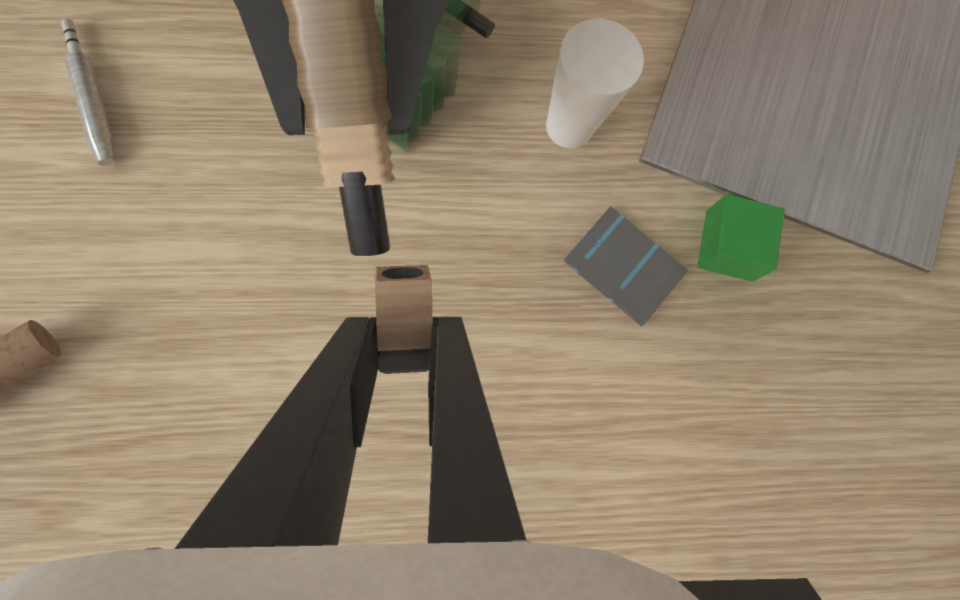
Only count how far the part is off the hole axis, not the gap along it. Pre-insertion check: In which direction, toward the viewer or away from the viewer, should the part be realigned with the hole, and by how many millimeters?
Toward the viewer, 2.7 mm
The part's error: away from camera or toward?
Away from the camera.
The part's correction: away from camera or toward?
Toward the camera.
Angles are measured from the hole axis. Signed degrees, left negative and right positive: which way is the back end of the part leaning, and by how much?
-6°
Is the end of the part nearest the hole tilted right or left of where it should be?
right
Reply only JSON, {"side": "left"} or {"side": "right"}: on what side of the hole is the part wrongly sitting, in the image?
{"side": "left"}
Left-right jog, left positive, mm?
-7.0 mm
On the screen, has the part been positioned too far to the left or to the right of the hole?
It has been positioned too far to the left.
